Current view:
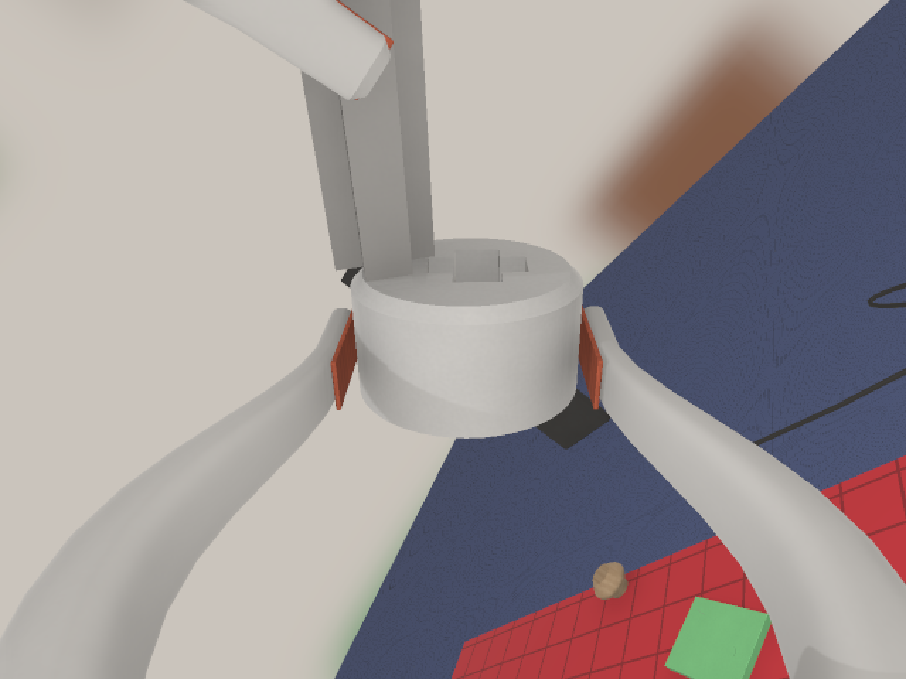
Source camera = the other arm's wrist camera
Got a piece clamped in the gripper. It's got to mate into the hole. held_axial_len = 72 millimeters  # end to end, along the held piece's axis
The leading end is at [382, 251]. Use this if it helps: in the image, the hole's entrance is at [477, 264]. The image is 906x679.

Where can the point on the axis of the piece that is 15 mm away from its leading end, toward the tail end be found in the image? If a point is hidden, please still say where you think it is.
[374, 180]
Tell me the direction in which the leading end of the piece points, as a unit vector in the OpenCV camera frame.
[0.03, 0.78, 0.63]
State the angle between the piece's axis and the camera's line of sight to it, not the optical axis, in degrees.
59.1
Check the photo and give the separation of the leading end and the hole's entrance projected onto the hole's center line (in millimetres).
3
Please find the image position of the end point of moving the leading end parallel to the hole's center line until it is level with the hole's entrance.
[383, 264]
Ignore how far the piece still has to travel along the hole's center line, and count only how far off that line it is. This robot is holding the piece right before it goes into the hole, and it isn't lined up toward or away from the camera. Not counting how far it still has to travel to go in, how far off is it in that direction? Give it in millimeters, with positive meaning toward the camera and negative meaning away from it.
-2 mm
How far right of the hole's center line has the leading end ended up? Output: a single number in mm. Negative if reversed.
-18
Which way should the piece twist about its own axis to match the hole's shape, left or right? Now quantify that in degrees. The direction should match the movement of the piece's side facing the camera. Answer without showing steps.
13.8° left
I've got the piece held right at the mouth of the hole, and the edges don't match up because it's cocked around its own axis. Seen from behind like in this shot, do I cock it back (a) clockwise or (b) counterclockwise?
a
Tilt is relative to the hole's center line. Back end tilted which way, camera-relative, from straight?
Toward the camera.
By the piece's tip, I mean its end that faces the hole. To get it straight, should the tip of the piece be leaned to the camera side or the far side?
Lean it 14.0° to the camera side.
